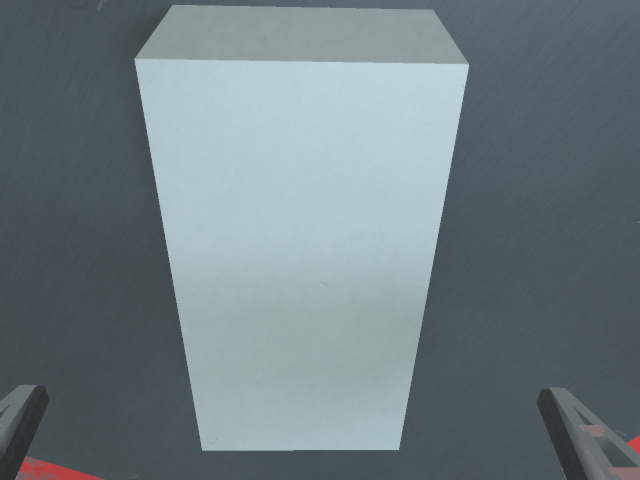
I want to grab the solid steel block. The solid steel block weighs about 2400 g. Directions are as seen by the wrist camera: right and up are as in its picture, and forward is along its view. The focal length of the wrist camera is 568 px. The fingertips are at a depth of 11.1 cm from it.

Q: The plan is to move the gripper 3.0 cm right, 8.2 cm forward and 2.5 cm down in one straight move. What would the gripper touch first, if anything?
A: The solid steel block

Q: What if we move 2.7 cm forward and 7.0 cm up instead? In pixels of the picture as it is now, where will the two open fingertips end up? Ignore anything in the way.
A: (101, 68) and (496, 78)
